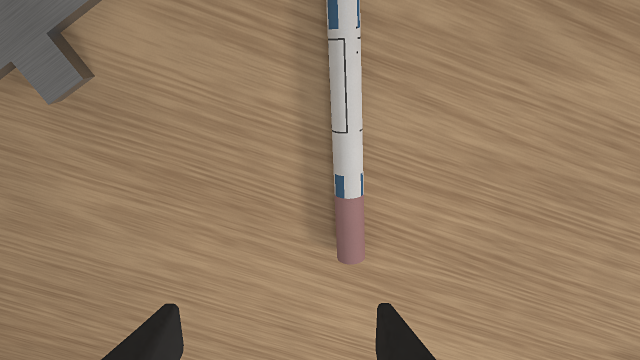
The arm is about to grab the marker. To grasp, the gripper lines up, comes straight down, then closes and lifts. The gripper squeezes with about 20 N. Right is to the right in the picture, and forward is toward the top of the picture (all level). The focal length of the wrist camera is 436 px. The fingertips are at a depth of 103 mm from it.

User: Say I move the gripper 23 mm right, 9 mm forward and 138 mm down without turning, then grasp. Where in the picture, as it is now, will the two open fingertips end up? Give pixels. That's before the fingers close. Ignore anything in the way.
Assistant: (302, 140) and (389, 140)

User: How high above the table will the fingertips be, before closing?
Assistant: 8 mm

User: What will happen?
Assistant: It's held firmly, and lifts cleanly.
